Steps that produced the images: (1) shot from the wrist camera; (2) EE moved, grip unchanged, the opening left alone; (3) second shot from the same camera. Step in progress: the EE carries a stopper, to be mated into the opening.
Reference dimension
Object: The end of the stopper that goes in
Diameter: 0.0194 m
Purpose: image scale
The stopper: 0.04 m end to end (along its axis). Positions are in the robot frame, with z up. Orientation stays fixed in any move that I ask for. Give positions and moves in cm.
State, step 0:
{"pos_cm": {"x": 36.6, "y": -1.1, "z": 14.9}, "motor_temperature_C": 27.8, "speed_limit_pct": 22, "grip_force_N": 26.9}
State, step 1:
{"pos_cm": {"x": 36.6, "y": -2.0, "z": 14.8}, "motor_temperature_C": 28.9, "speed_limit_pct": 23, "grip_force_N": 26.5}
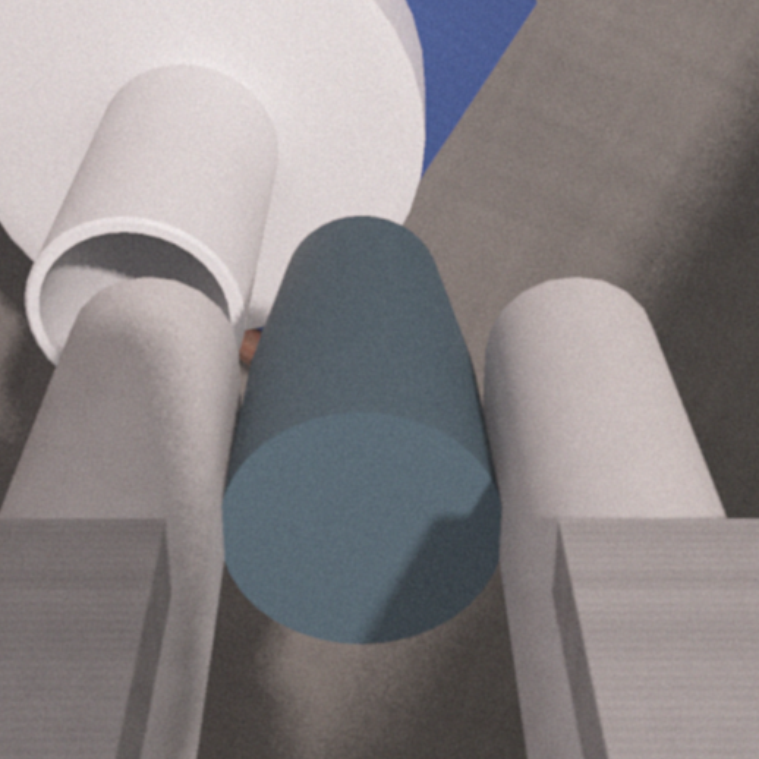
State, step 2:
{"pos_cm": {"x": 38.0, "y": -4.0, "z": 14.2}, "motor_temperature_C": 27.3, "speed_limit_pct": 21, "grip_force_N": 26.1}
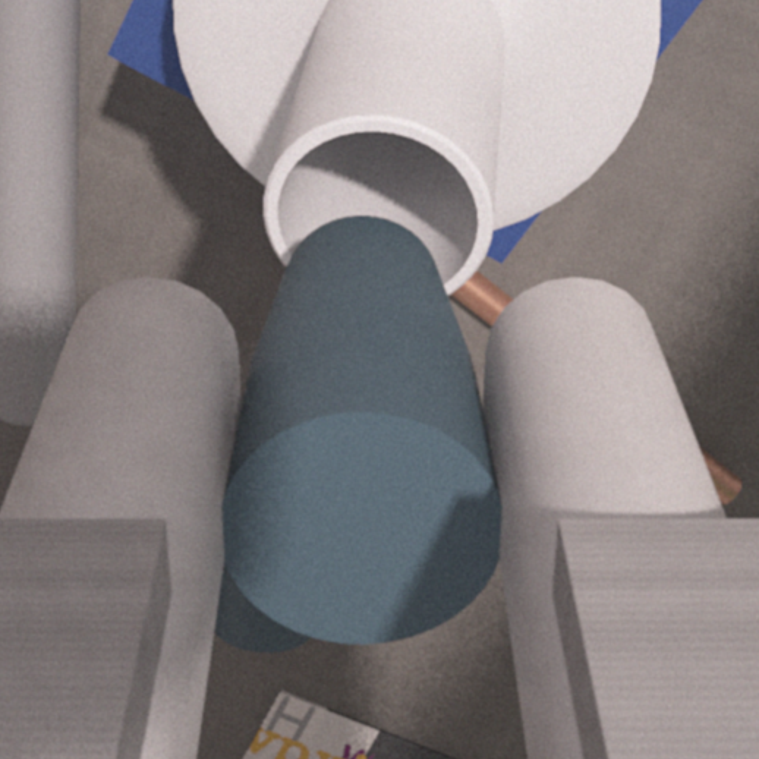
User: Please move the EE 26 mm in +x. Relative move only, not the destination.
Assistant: {"x": 2.6, "y": 0.0, "z": 0.0}

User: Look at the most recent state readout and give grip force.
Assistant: 26.1 N
